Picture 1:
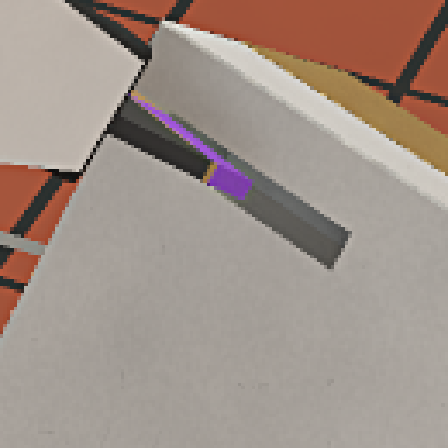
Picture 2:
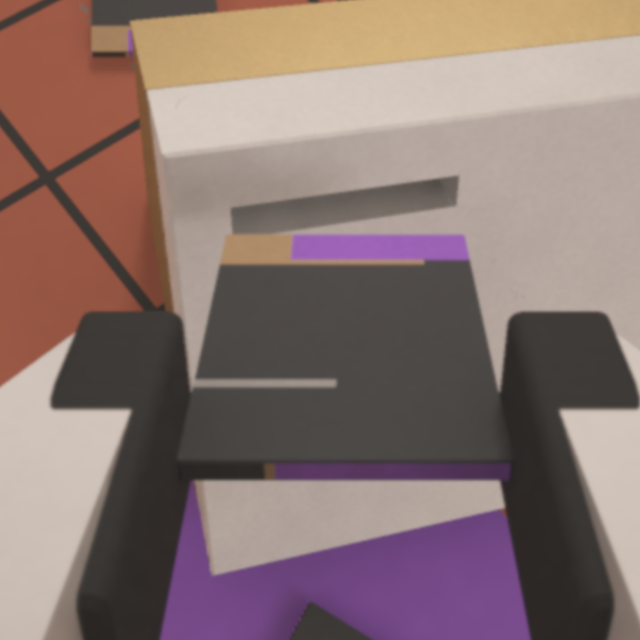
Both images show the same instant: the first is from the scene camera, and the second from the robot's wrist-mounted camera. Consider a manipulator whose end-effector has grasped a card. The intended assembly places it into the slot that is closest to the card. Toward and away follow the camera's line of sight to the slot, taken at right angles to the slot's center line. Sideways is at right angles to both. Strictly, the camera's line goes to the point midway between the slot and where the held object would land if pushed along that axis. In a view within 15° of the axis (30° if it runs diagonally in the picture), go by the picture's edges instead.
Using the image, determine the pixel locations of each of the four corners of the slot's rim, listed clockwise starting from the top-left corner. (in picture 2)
(230, 207), (459, 175), (456, 206), (232, 239)
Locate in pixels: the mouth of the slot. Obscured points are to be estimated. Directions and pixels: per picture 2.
(348, 206)
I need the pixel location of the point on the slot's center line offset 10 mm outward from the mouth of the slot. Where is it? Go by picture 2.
(374, 259)
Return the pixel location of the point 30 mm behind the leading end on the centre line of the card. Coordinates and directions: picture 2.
(345, 452)
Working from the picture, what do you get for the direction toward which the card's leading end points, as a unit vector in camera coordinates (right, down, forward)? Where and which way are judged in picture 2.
[0.00, -0.50, 0.86]
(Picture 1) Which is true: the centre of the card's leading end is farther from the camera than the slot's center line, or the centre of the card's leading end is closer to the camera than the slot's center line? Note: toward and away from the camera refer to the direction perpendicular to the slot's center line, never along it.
Farther
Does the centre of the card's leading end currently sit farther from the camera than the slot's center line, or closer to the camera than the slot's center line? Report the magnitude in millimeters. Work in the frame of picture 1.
Farther, 2.2 mm
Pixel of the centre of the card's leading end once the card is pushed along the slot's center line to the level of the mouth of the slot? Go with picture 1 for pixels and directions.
(238, 156)
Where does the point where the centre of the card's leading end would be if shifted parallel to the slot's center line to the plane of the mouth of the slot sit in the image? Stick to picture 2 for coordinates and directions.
(322, 194)
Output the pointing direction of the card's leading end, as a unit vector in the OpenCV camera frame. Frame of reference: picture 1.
[0.75, 0.42, 0.51]
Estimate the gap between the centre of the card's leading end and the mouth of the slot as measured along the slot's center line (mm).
9.2 mm
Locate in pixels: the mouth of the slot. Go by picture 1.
(249, 189)
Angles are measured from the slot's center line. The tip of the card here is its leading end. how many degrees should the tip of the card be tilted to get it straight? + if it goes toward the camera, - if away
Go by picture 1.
-14°
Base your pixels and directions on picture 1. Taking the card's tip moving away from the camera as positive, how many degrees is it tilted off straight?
-14°
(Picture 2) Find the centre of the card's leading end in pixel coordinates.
(345, 242)
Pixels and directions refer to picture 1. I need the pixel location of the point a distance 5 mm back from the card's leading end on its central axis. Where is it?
(150, 125)
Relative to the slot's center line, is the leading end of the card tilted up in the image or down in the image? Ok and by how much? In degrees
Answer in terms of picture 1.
Down, 9°
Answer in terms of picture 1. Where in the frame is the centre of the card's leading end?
(186, 142)
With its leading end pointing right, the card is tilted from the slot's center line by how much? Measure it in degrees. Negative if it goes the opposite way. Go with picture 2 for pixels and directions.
13
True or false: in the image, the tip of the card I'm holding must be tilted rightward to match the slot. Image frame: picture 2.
False
